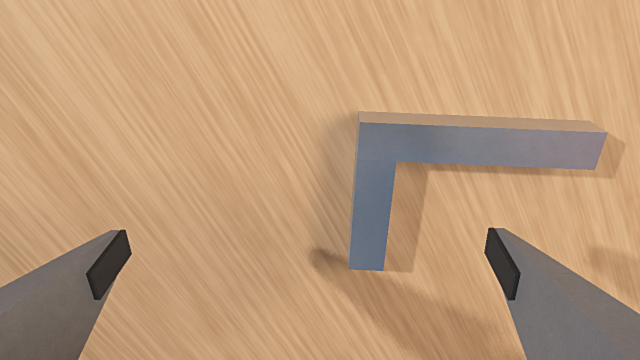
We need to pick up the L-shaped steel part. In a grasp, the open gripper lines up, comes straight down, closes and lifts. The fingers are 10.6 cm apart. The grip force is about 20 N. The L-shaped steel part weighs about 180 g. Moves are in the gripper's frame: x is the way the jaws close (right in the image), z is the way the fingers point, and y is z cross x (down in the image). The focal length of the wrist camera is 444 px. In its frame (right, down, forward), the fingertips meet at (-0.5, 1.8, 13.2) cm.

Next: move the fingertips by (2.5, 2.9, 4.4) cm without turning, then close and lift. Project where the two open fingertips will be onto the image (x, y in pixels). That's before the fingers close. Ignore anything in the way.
(247, 239) and (505, 238)

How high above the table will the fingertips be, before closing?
0.4 cm

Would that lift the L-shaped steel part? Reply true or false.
true

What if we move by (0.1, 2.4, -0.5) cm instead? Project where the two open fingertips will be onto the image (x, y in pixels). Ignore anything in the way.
(142, 314) and (483, 314)

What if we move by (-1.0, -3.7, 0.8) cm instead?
(76, 115) and (457, 109)

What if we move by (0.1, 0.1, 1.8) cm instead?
(155, 212) and (472, 210)

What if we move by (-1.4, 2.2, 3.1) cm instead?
(141, 243) and (416, 241)

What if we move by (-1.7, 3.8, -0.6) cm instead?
(95, 348) and (420, 350)
